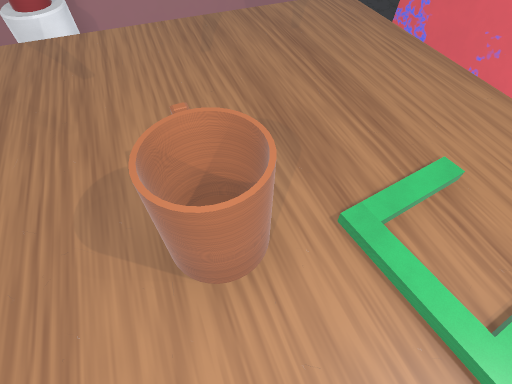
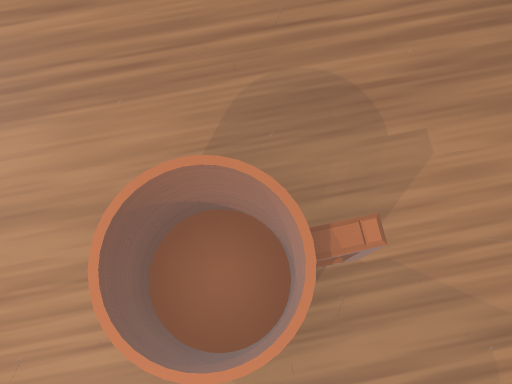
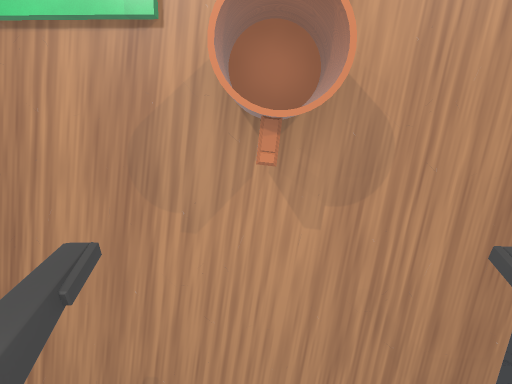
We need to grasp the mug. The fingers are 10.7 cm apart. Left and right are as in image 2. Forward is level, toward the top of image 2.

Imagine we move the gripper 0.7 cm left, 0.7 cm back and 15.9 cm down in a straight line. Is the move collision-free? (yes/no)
yes
